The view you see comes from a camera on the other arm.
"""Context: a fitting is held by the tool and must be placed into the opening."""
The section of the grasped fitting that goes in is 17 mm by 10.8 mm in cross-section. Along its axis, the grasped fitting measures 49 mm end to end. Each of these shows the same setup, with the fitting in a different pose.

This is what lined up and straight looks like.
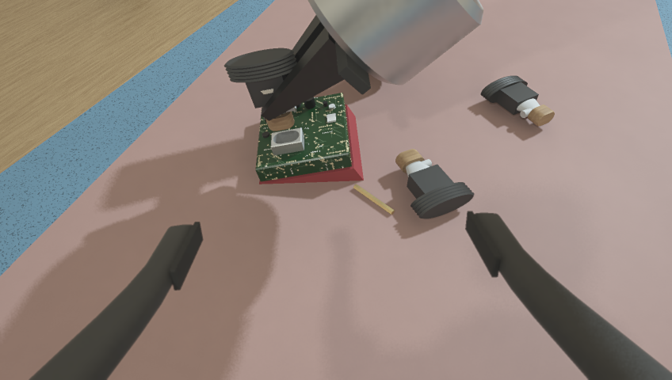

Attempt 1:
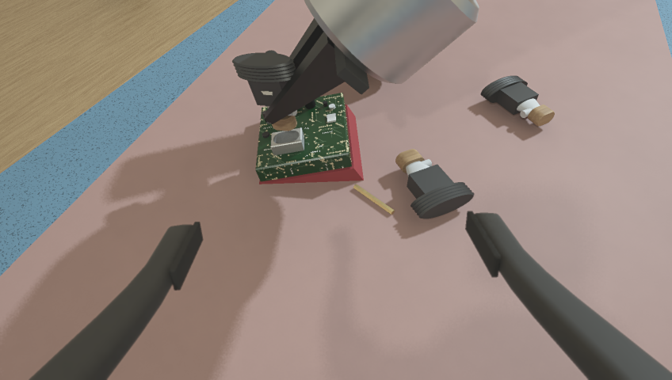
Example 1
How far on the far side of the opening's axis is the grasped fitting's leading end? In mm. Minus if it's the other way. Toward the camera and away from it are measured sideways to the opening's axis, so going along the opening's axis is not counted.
4.6
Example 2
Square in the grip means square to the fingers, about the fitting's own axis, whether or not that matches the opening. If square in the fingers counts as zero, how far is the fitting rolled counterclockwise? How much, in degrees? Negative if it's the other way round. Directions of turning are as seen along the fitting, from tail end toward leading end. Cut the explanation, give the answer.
-24
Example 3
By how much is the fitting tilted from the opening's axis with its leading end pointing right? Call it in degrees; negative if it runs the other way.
1
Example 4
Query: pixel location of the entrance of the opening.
(286, 137)
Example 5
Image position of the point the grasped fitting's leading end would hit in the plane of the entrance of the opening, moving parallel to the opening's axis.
(287, 131)
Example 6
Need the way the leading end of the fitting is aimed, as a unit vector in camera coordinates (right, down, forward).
[0.19, 0.66, 0.72]
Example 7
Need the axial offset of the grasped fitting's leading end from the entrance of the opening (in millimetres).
5.6 mm

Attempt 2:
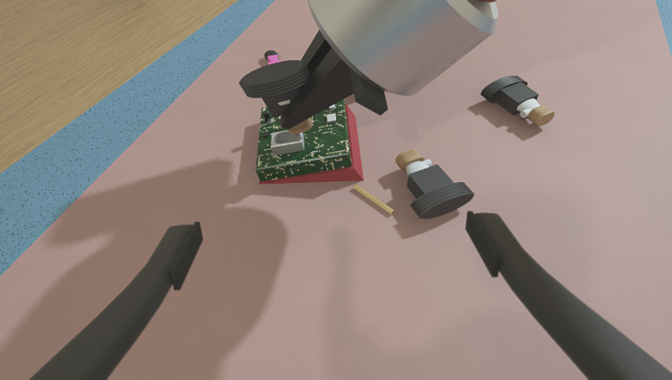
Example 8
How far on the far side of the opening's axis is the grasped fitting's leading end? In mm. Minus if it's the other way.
0.3
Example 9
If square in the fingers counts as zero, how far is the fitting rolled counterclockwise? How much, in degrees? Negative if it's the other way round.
0
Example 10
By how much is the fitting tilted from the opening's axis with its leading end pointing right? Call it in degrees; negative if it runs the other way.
8
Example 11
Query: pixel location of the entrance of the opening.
(286, 137)
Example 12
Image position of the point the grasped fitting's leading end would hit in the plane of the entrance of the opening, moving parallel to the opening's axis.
(302, 131)
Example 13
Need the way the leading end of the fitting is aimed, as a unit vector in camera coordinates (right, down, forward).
[0.26, 0.50, 0.83]
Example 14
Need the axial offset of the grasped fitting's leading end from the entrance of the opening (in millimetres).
4.2 mm

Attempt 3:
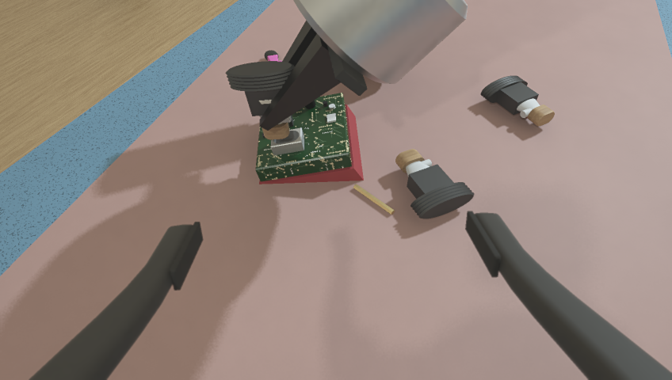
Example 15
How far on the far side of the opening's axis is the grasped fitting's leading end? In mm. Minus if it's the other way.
2.2
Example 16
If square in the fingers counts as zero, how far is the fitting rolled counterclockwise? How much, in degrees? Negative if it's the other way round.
-10
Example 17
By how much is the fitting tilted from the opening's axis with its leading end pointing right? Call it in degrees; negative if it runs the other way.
-4
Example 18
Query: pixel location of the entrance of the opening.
(286, 137)
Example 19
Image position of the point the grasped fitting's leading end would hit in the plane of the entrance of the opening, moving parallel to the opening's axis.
(278, 137)
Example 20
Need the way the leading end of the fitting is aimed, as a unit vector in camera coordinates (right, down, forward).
[0.11, 0.67, 0.73]
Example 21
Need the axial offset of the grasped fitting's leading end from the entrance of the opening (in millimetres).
2.9 mm

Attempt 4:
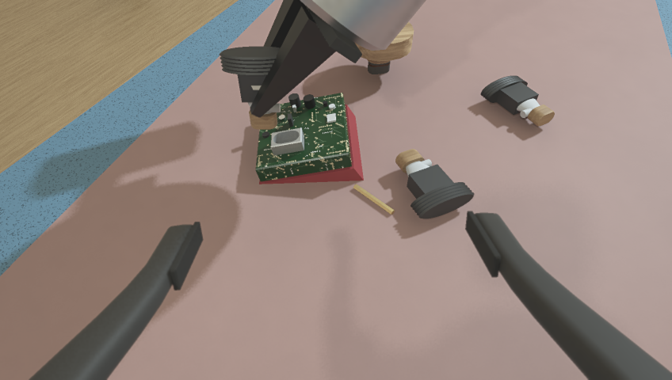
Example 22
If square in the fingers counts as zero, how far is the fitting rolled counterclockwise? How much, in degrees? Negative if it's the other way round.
-15
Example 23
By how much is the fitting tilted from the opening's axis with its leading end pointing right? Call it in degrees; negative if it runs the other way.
-12
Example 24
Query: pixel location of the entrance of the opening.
(286, 137)
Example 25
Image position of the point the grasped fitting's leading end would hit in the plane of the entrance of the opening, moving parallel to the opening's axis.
(270, 139)
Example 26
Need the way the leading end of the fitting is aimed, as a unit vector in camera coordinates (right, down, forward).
[-0.01, 0.73, 0.68]
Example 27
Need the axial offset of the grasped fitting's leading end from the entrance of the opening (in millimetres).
12.8 mm

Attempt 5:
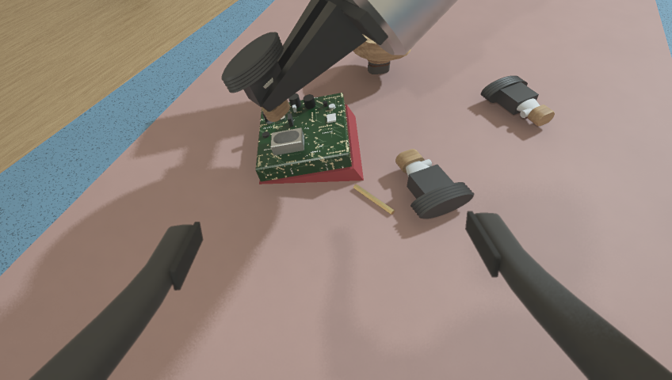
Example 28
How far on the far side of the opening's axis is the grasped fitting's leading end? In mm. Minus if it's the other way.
1.8
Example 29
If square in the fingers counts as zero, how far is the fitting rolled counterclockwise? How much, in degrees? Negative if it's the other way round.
23
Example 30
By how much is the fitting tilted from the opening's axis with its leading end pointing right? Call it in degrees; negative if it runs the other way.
5
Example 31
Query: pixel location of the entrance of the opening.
(286, 137)
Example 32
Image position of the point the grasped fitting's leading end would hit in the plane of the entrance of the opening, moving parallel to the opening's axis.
(286, 135)
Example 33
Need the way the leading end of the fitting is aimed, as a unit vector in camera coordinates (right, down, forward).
[0.20, 0.47, 0.86]
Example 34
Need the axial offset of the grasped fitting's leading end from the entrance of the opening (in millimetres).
19.1 mm

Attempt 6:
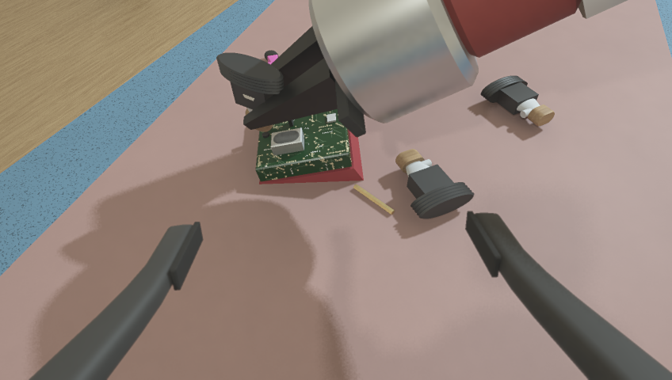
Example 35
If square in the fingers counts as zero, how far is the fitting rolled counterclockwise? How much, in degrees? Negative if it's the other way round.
-28
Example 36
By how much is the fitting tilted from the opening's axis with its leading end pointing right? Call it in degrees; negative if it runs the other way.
-7
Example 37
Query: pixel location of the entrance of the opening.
(286, 137)
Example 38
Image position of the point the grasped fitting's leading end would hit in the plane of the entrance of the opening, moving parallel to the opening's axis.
(266, 140)
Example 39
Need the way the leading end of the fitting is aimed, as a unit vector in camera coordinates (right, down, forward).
[-0.02, 0.51, 0.86]
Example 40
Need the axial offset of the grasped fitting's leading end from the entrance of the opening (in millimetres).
14.1 mm

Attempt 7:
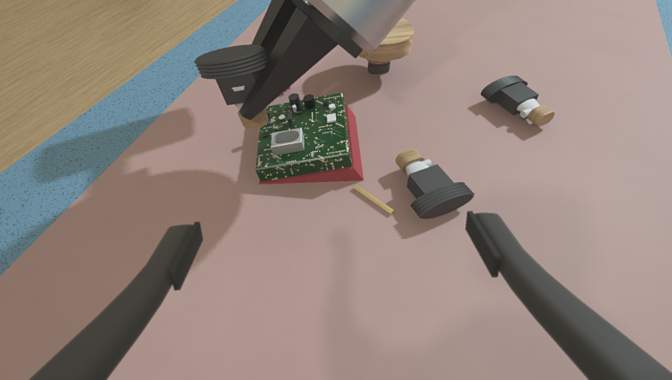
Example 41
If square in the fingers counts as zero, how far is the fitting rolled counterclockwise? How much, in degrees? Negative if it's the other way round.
-24
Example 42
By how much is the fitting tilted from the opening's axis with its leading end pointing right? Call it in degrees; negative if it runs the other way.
0
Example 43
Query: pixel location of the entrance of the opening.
(286, 137)
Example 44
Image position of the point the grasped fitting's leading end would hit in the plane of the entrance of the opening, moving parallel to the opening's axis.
(263, 141)
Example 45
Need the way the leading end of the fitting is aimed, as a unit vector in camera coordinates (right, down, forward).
[0.18, 0.66, 0.73]
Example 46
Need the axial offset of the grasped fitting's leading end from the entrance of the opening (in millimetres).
16.5 mm
